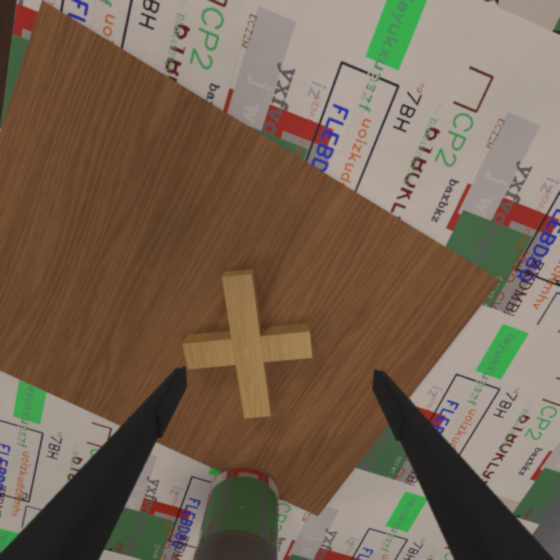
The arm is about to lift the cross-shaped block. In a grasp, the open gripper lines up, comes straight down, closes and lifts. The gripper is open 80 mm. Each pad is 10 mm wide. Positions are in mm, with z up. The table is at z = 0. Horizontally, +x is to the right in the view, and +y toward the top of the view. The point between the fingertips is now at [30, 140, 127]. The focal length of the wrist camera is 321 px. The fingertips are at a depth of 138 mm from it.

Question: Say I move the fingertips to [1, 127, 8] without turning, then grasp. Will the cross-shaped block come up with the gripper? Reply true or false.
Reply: true

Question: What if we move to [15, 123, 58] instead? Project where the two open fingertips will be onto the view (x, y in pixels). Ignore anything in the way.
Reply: [196, 342] and [318, 343]

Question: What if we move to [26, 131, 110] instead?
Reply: [190, 372] and [353, 375]

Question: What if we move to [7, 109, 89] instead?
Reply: [168, 387] and [308, 389]

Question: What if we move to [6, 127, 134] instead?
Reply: [128, 411] and [317, 414]

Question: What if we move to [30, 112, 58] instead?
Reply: [220, 357] and [340, 358]

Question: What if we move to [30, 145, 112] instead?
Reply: [195, 349] and [364, 351]

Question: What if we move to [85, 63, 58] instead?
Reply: [301, 420] and [415, 422]
